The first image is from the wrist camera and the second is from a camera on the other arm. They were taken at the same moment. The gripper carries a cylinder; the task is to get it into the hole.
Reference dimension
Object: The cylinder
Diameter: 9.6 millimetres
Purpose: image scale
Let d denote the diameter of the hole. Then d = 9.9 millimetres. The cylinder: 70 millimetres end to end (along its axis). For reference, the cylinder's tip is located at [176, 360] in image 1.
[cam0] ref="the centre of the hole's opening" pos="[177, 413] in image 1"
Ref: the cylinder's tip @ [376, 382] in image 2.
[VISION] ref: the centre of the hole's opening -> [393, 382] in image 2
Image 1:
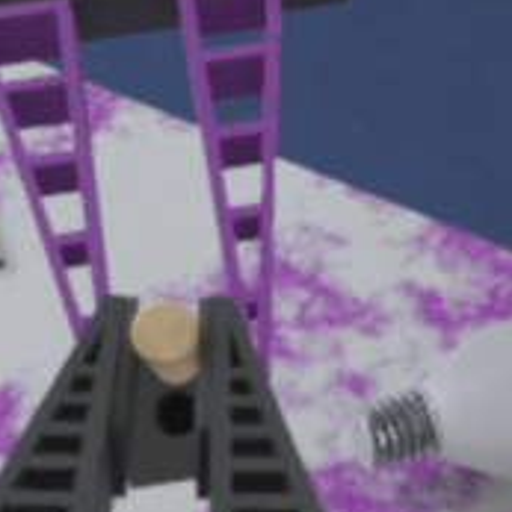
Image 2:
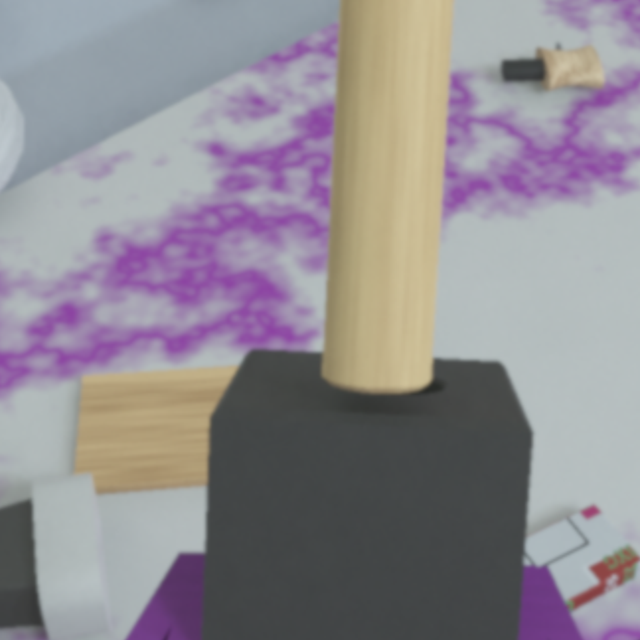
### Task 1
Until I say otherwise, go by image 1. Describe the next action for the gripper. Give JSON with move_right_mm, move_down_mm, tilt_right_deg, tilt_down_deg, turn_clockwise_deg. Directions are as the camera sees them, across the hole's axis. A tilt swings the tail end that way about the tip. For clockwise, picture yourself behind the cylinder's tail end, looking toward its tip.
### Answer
{"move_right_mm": 0.0, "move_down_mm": 10.9, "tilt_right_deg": 0, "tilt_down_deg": 0, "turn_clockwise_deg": 0}
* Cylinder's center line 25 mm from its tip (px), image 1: [173, 352]
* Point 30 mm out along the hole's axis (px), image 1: [172, 411]
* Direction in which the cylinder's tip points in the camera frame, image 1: [-0.01, 0.05, 1.00]
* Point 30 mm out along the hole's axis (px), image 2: [411, 68]
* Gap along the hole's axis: 2.3 mm
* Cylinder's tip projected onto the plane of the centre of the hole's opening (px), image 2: [375, 407]
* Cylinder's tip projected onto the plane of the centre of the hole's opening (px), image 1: [177, 361]
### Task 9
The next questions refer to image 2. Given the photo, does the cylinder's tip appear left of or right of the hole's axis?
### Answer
Left
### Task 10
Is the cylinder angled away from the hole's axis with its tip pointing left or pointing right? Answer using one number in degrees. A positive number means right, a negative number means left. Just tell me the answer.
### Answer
0
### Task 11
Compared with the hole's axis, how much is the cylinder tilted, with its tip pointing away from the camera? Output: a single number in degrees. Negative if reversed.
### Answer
0
